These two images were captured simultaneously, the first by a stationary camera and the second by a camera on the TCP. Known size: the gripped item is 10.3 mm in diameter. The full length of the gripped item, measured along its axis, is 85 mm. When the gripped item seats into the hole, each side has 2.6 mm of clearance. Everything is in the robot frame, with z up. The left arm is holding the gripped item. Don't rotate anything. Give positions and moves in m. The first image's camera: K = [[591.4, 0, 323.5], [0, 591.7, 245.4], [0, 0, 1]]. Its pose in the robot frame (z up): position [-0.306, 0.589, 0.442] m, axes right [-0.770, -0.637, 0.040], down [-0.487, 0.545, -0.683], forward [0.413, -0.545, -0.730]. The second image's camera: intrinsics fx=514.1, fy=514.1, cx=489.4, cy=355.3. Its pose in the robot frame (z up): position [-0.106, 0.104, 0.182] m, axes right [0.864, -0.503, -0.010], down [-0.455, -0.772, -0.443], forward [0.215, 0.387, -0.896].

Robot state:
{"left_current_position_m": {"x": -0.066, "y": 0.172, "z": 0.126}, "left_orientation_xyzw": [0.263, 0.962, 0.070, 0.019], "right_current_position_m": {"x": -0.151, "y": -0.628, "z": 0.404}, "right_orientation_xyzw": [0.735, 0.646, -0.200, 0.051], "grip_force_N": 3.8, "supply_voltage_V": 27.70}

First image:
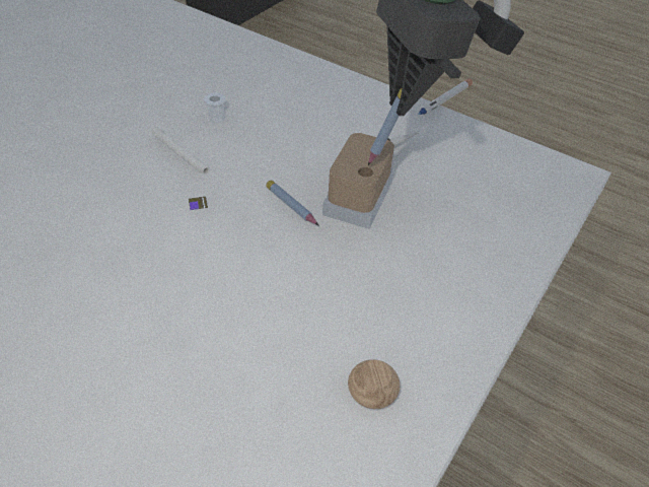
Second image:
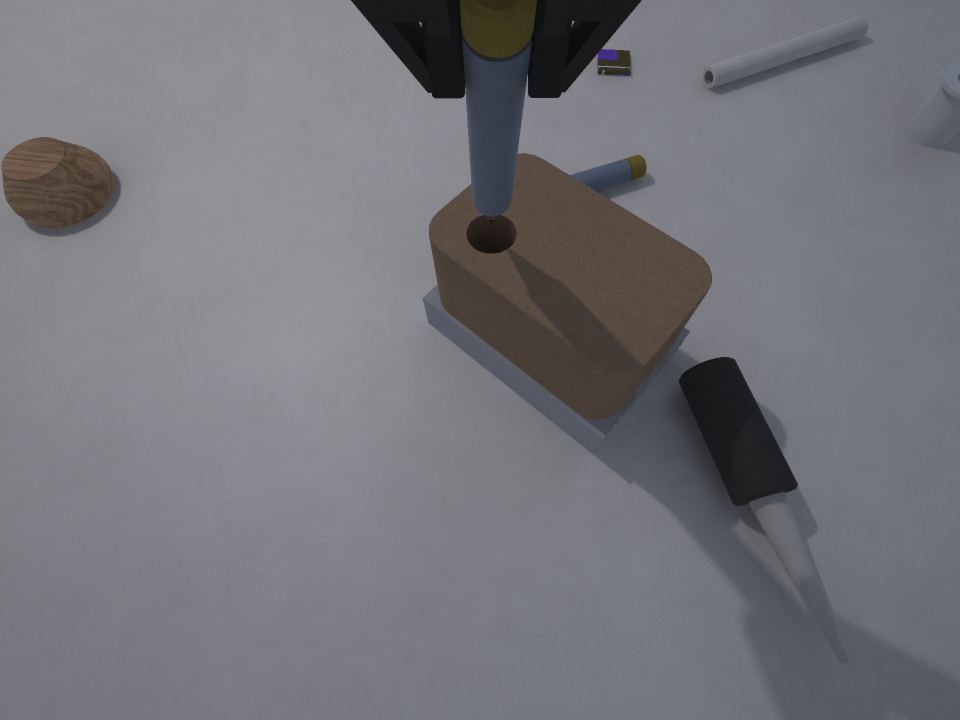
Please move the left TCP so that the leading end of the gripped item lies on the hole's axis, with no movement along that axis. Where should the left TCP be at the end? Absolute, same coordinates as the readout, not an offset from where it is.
{"x": -0.065, "y": 0.174, "z": 0.126}
